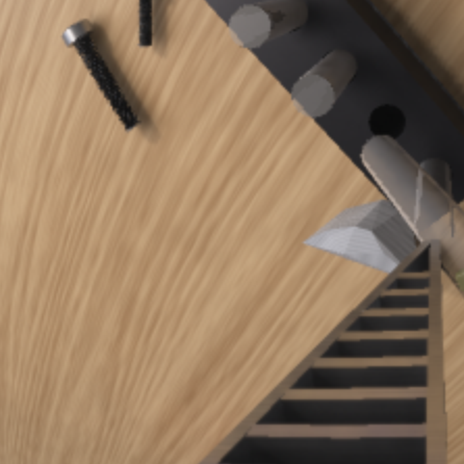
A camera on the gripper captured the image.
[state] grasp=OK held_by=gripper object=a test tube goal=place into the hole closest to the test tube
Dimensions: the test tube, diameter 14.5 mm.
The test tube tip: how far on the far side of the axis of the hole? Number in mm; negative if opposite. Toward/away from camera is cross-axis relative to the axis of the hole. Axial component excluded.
1.1
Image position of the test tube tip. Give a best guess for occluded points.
[379, 152]
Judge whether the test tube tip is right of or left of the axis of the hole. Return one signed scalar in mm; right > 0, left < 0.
0.4
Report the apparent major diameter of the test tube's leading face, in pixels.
35 px
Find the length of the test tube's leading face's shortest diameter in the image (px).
32 px
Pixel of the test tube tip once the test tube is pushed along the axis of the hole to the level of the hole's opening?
[387, 125]
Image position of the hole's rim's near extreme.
[392, 105]
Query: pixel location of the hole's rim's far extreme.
[382, 139]
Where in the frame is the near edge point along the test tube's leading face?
[384, 136]
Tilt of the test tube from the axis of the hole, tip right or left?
Left
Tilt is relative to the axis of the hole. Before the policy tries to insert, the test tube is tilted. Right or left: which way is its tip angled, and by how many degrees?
Left, 20 degrees
